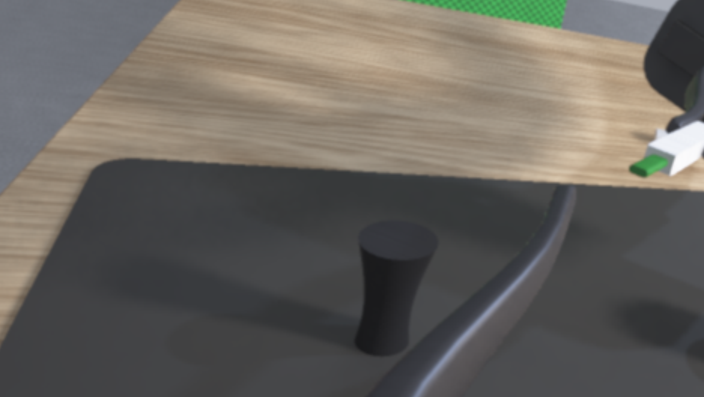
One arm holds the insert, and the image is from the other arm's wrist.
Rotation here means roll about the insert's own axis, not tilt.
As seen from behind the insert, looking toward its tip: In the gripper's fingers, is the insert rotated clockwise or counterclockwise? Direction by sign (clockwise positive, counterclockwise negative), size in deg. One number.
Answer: 14

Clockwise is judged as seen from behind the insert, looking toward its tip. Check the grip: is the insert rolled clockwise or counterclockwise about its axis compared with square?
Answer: Clockwise

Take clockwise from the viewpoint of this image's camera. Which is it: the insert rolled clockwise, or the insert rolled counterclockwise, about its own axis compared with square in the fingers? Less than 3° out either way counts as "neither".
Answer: Counterclockwise

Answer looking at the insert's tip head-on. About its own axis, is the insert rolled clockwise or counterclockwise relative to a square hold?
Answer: Counterclockwise
